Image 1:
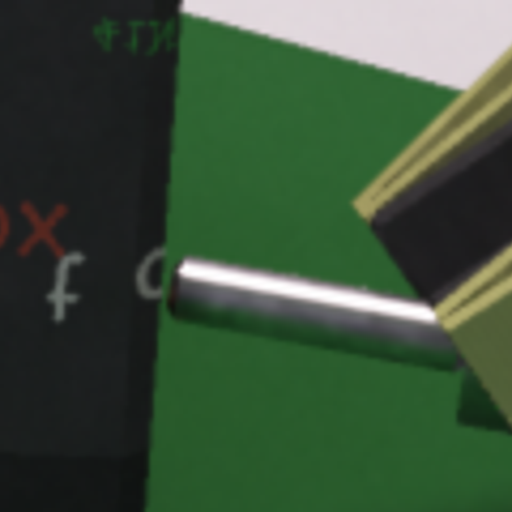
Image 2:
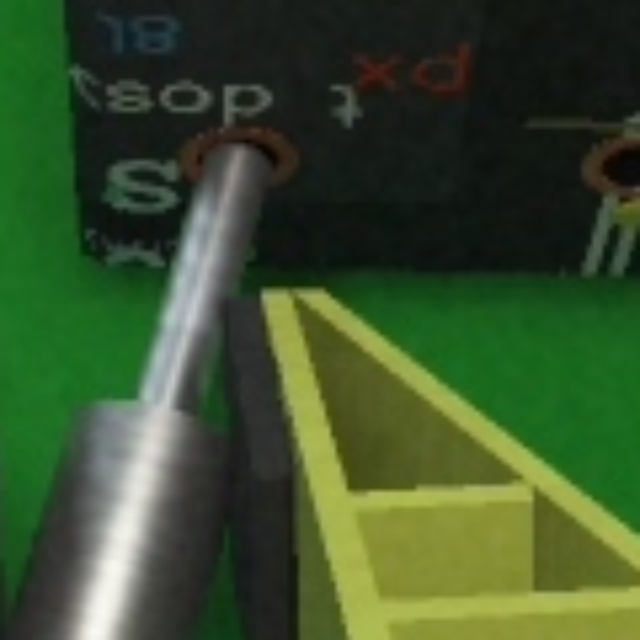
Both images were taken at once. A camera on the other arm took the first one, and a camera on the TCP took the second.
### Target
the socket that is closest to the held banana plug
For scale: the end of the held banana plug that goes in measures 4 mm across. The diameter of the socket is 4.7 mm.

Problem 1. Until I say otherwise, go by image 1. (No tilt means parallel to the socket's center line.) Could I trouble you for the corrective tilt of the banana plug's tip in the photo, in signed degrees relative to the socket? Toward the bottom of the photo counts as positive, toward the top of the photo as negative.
+8.0°
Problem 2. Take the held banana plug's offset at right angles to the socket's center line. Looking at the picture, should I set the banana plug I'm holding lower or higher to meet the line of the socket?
lower
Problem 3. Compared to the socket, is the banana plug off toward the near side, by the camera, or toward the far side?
Toward the near side, 0.8 mm.
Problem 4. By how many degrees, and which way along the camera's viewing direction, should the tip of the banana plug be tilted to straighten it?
11.4° toward the camera
